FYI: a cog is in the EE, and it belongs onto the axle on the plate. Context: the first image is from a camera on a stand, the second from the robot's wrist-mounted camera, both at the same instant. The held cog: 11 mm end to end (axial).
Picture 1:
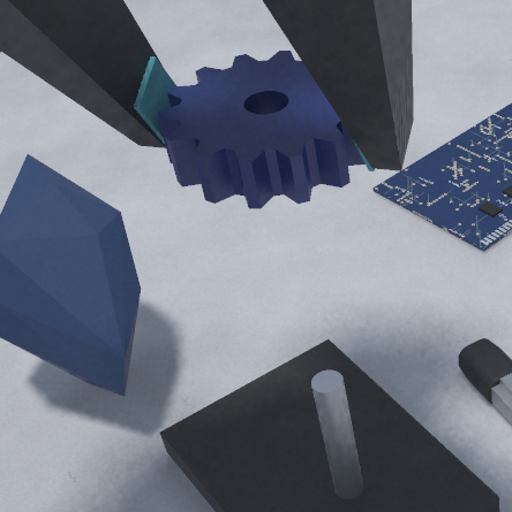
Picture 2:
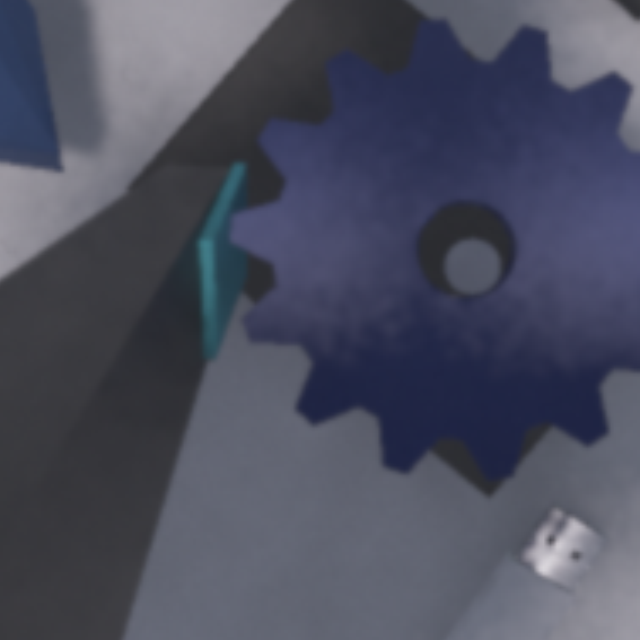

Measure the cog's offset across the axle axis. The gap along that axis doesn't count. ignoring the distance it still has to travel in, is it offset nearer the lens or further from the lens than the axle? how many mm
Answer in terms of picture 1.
further from the lens, 2.5 mm
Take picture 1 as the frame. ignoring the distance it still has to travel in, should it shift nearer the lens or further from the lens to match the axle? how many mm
nearer the lens, 2.5 mm
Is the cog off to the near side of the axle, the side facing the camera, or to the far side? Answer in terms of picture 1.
far
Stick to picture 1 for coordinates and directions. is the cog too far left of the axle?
yes
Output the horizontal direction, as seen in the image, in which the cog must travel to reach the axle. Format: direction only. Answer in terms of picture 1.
right
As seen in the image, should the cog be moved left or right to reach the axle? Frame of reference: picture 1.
Right
